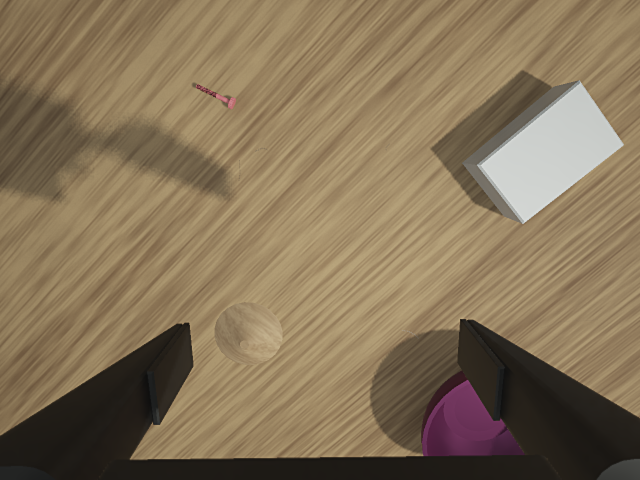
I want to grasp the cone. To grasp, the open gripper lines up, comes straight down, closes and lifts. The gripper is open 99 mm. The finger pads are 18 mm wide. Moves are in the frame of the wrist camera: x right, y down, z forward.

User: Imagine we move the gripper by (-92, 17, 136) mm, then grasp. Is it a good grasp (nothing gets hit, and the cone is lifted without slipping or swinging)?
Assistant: No.
